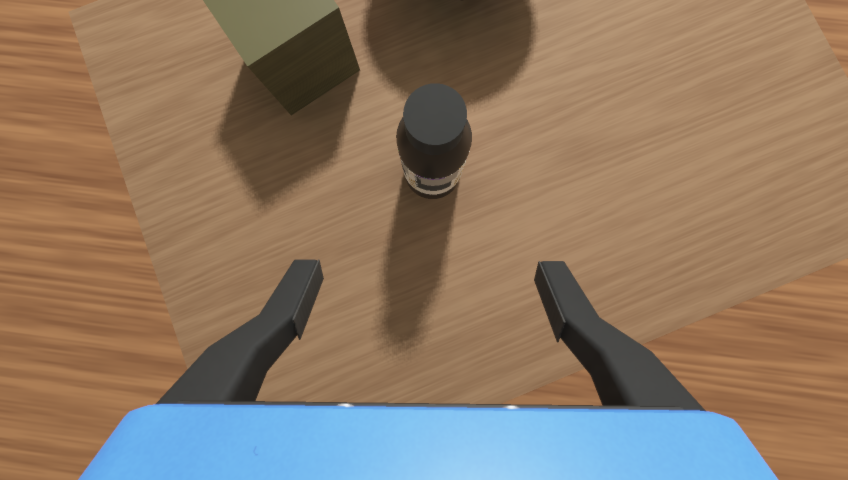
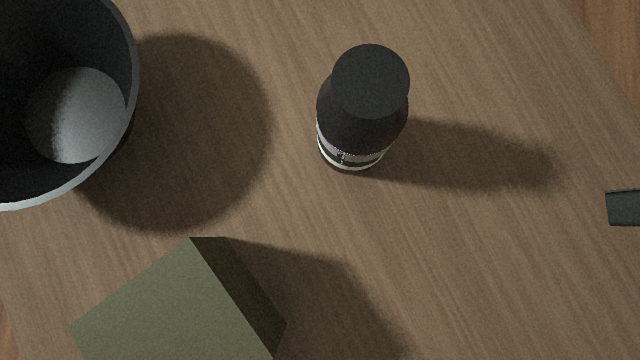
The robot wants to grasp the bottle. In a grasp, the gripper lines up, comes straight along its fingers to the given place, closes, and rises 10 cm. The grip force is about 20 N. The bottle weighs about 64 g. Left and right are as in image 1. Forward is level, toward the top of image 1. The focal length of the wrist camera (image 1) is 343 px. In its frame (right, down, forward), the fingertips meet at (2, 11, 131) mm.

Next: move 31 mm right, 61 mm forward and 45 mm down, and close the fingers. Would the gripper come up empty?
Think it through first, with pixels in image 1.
Open fingertips: (409, 154) and (564, 155)
Their height above the table: 55 mm
Way in: a finger hits the bottle at (407, 153).
Answer: Yes

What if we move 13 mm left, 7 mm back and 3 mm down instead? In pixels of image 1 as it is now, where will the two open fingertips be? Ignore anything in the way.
(289, 286) and (499, 287)

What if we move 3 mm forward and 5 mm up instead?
(318, 262) and (539, 263)

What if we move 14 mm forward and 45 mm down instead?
(349, 242) and (508, 243)

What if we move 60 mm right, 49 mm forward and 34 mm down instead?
(466, 169) and (633, 169)
